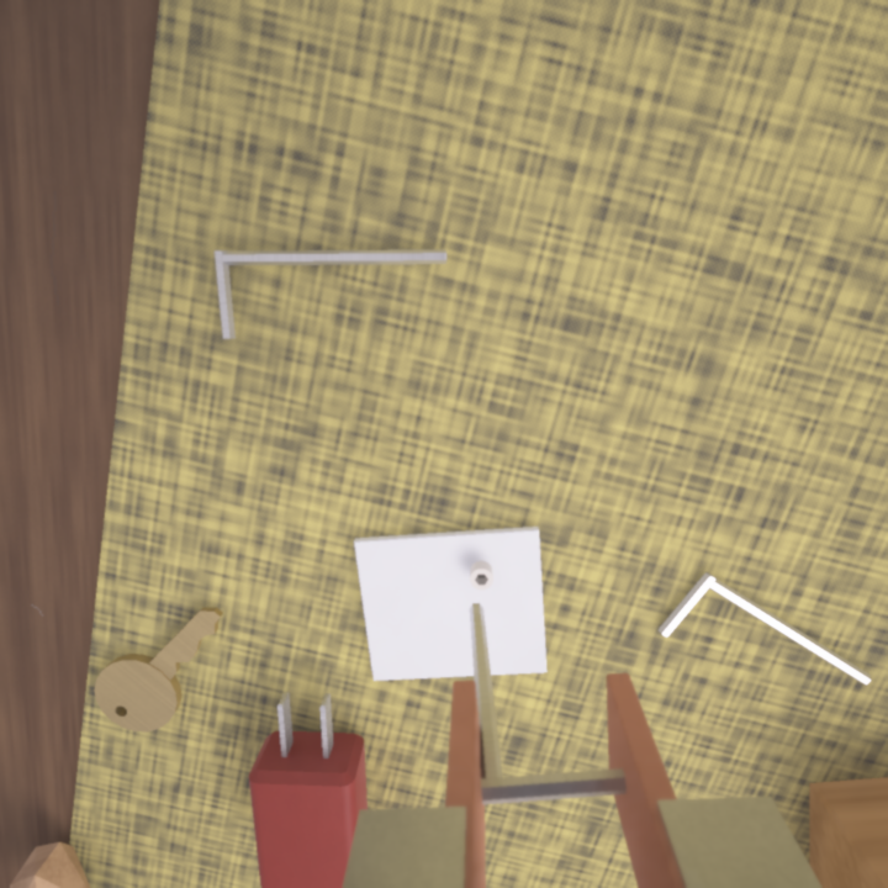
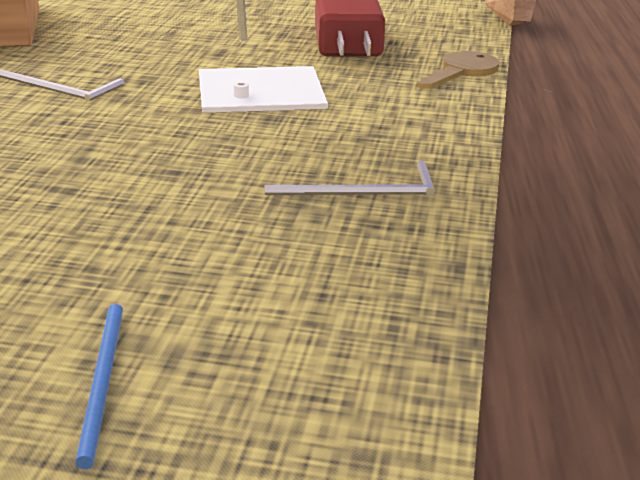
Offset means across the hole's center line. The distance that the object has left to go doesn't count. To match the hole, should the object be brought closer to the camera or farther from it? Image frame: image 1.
Farther
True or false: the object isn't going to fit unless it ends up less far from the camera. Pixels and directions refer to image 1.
False
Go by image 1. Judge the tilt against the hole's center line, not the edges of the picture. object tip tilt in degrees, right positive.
-3
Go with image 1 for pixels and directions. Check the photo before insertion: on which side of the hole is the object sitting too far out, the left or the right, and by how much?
The left, 1.4 mm
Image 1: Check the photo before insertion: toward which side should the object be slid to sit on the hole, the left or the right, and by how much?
The right, 1.4 mm
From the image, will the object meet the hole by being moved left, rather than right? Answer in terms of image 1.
No
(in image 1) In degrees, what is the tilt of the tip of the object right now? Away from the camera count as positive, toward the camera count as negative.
+2°
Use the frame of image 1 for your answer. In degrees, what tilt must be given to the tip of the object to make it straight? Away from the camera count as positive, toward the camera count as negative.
-2°
